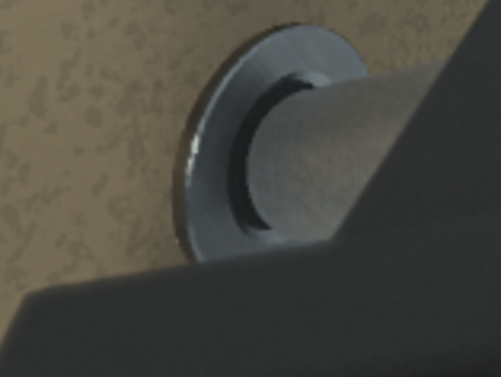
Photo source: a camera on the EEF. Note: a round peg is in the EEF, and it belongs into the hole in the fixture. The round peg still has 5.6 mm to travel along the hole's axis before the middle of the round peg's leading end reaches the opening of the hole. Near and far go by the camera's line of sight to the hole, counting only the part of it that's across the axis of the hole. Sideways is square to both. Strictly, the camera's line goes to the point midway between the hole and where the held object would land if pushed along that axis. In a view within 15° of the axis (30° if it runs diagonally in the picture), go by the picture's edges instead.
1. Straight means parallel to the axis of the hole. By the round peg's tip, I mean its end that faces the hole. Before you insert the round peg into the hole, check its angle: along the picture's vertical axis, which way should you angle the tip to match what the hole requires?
Up
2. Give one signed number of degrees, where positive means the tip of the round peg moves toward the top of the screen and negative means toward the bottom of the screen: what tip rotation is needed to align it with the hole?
10
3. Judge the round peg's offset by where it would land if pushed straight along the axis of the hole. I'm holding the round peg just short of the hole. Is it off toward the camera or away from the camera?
It's off toward the camera.
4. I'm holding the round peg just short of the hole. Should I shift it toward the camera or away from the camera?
I should shift it away from the camera.
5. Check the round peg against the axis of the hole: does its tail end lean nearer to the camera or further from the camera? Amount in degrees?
20 deg nearer
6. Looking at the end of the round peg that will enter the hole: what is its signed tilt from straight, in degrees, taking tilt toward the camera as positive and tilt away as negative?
-20°
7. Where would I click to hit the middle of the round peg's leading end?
(314, 163)
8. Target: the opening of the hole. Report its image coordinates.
(292, 155)
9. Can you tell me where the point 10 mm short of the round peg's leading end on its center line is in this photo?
(357, 156)
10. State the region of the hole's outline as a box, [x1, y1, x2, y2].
[235, 81, 342, 231]
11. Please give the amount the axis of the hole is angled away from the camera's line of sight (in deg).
48
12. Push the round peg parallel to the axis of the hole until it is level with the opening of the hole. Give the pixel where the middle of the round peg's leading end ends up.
(282, 156)
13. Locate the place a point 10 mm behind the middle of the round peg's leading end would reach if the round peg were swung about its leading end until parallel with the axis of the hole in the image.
(374, 175)
